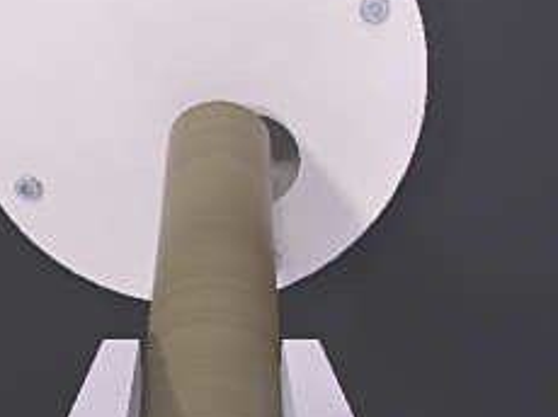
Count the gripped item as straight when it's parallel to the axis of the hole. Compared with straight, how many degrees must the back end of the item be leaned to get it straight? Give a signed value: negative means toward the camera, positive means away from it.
-18°
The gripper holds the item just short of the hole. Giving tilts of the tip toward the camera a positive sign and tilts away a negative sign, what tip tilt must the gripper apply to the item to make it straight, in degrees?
-18°
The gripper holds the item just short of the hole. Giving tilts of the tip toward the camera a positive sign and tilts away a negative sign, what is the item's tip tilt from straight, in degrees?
+18°
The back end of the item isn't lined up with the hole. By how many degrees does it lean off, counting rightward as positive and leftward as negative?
-3°
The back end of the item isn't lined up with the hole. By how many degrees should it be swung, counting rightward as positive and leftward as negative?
+3°
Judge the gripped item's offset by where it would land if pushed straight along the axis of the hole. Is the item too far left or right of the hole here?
left
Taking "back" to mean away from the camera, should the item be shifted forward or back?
back
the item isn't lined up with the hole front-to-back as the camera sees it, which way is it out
forward, toward the camera
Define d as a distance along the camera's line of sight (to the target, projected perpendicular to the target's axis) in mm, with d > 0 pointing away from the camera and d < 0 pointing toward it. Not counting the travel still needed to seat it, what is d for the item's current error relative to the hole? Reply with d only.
-7.1
